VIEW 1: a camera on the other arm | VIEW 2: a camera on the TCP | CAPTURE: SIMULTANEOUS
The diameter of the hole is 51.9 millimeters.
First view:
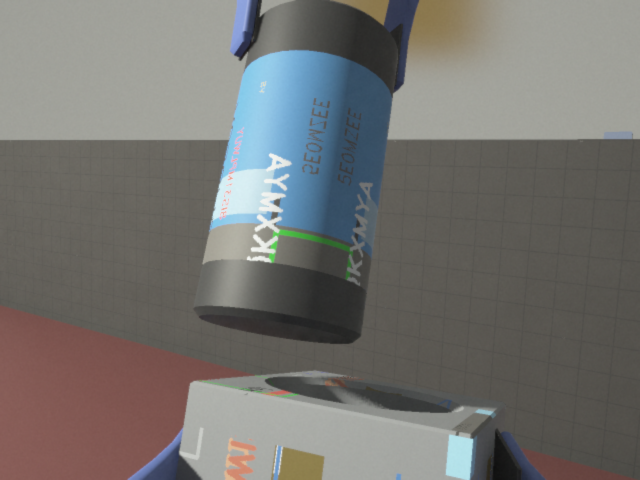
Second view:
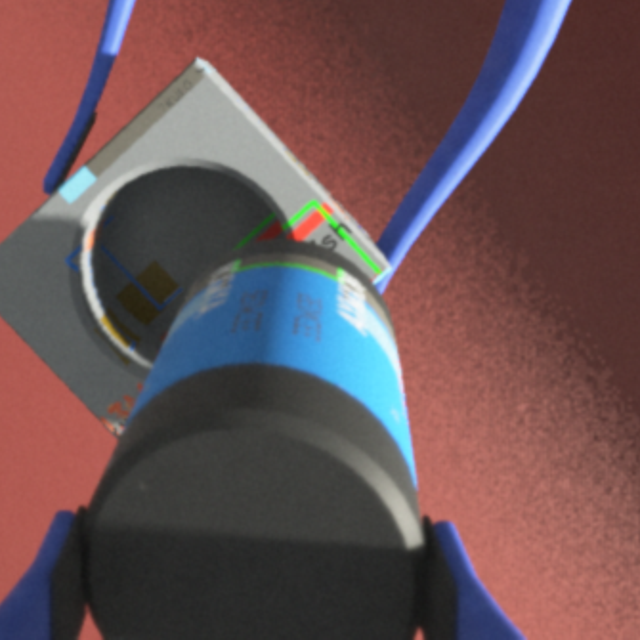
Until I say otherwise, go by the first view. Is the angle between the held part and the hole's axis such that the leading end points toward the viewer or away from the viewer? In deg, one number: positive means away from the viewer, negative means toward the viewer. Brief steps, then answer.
If it were straight, the held part would be seen about 88° from end-on
It's seen about 95° from end-on
Its back end leans 95 - 88 = 7° away from the viewer, so its leading end points toward the viewer
Answer: -7

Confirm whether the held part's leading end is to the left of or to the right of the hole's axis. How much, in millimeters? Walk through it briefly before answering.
Leading end at x=276, y=330, hole at x=362, y=392
Gap along the axis ≈ 14.0 mm
Pushed straight in, it lands at x=269, y=379
Its miss has a component of 93.7 px to the left
Scale that way ≈ 3.5 px/mm
Offset = 93.7 / 3.5 = 26.8 mm
Answer: Left, 26.8 mm

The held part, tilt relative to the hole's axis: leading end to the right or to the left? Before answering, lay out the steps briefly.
Leading end at x=276, y=330
50 mm back along its center line: x=303, y=172
If it were straight, that would be at x=298, y=165
The difference has a component of 4.4 px to the right
At about 3.23 px/mm, that's 4.4 / 3.23 = 1.4 mm
Its back end leans asin(1.4 / 50) = 2° that way, so its leading end points to the left
Answer: Left
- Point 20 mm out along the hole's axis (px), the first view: x=370, y=321
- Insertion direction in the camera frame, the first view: [-0.12, 0.98, -0.14]
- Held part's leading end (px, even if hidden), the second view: x=284, y=341
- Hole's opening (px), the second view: x=184, y=274
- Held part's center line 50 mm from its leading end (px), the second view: x=270, y=436
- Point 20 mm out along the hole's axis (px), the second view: x=178, y=290
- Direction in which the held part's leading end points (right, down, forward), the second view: [0.13, -0.20, 0.97]
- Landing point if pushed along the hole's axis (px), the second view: x=283, y=327

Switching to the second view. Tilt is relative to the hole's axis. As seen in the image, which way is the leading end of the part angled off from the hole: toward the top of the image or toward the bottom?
top
